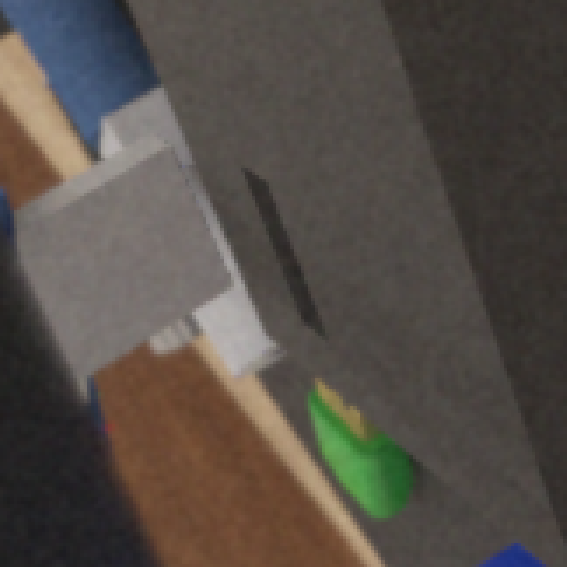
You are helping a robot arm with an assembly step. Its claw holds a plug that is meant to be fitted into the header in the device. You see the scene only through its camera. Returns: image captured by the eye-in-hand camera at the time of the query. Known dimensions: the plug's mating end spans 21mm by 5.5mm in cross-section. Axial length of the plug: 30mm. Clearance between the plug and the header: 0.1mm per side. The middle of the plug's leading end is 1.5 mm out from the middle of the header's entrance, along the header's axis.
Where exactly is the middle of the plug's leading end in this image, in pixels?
(195, 208)

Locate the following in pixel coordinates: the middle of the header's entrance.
(285, 254)

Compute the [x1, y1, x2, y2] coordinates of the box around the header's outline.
[240, 165, 330, 343]

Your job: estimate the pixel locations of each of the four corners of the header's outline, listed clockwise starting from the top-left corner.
(240, 165), (266, 180), (330, 343), (303, 323)

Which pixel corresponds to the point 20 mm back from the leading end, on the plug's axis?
(53, 293)

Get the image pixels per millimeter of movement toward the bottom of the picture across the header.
9.5

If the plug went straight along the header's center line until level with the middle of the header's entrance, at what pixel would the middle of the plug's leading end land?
(205, 202)

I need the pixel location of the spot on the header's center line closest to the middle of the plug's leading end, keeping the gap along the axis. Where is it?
(274, 261)

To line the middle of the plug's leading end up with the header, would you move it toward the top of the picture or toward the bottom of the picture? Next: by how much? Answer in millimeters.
down, 9.6 mm

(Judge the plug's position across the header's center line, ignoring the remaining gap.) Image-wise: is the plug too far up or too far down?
Too far up

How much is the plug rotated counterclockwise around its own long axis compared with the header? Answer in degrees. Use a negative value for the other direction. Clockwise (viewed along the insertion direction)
0

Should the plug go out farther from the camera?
No

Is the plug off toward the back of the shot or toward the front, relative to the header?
Toward the back

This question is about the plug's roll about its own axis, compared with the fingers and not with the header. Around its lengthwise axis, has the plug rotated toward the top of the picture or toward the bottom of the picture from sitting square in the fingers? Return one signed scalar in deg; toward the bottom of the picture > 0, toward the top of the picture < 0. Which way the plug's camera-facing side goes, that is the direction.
0

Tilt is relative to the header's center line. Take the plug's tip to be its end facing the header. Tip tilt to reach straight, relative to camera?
2° away from the camera.

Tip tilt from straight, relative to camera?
2° toward the camera.
